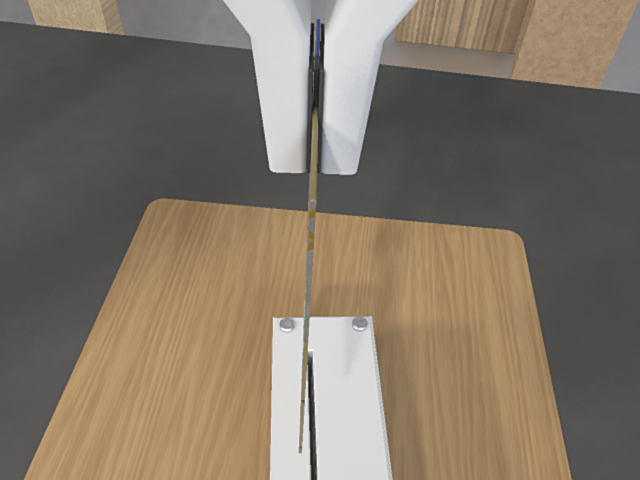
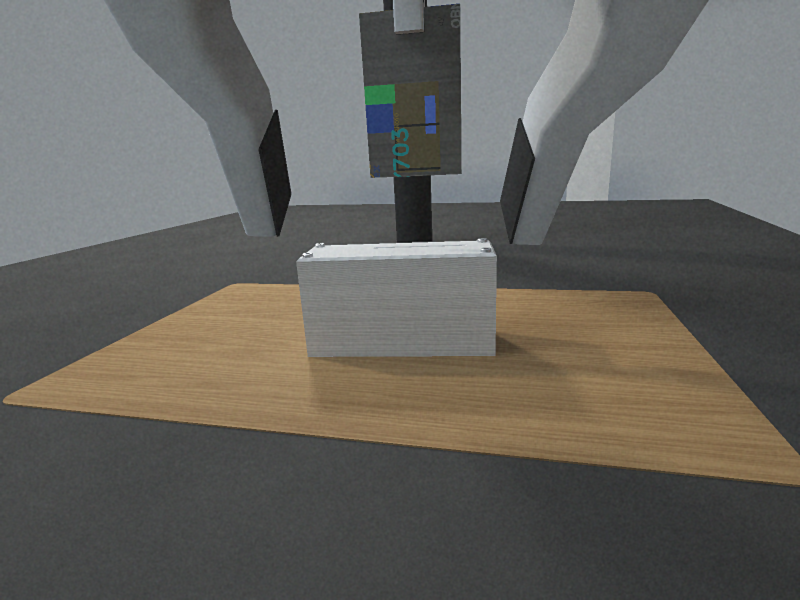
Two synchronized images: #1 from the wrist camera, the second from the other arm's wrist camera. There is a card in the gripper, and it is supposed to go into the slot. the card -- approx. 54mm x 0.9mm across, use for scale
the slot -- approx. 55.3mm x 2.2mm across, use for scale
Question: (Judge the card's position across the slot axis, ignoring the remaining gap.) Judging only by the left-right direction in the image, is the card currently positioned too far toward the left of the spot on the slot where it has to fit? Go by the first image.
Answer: Yes
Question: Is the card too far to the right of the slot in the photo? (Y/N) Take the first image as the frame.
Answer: N
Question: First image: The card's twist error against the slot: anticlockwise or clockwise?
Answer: The twist error is clockwise.
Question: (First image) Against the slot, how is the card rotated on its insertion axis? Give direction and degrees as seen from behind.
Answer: Clockwise 3.0°
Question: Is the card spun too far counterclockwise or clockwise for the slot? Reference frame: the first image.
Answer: Clockwise
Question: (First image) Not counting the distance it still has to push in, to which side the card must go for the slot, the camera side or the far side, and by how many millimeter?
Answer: To the far side, 1 mm.
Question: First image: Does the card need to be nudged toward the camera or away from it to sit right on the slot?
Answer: Away from it
